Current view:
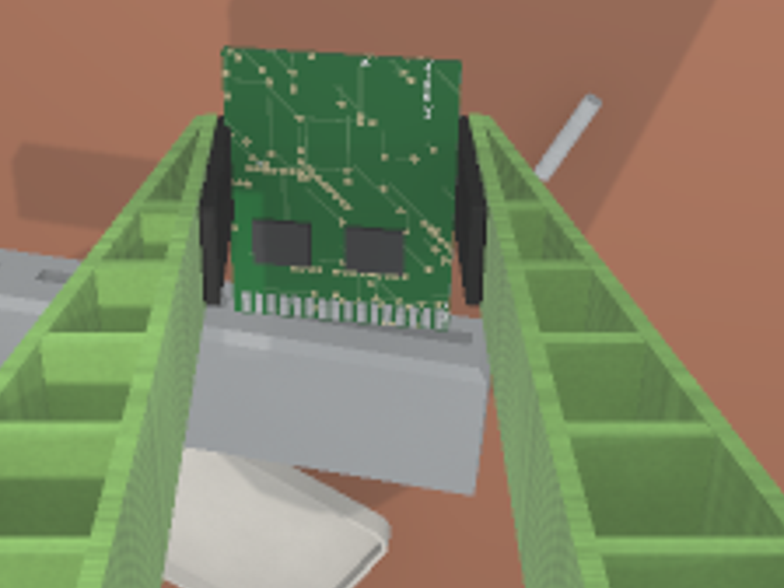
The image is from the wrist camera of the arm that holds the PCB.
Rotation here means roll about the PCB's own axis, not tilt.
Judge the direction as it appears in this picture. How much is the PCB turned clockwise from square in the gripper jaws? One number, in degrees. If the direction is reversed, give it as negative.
9.0
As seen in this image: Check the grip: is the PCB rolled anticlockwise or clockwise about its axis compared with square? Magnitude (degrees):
9.0° clockwise
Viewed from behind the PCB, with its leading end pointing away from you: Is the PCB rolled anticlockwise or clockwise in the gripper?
clockwise
